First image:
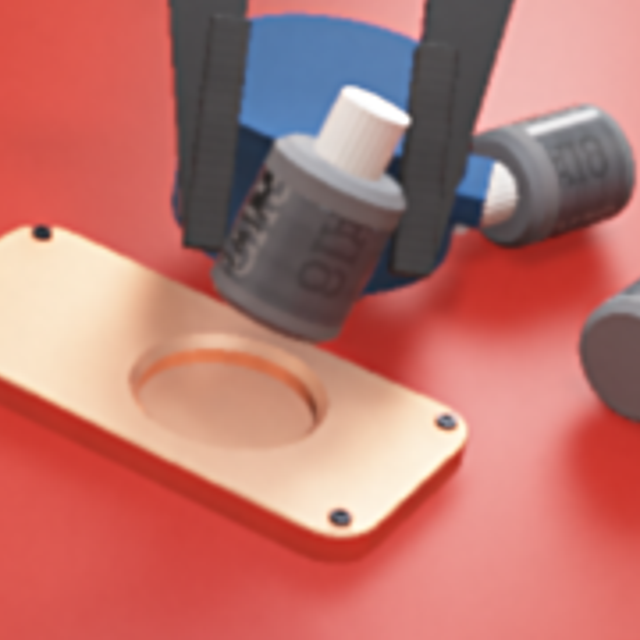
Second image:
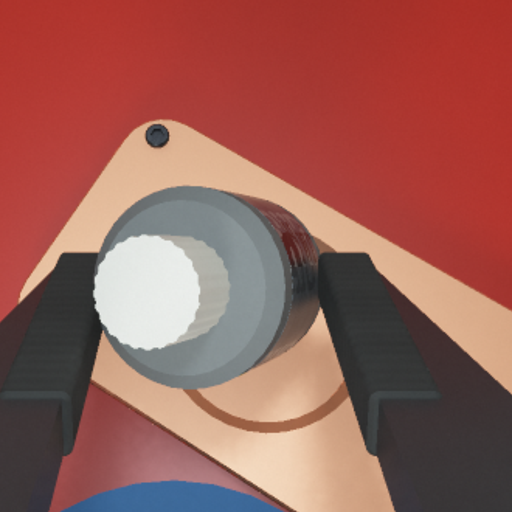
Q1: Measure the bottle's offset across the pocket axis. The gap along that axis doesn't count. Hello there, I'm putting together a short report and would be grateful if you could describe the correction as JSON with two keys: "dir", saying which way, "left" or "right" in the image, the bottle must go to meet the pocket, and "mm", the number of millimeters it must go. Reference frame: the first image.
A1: {"dir": "left", "mm": 5.0}
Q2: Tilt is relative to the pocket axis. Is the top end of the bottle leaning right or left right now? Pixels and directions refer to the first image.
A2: Right
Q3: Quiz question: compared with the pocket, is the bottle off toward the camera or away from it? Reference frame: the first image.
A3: Toward it
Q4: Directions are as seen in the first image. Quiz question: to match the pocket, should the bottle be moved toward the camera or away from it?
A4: Away from it
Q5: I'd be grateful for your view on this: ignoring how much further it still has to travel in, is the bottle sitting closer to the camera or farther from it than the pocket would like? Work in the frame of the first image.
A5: closer
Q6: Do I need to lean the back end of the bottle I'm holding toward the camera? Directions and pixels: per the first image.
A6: Yes.
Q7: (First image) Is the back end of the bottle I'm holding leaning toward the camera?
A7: No.
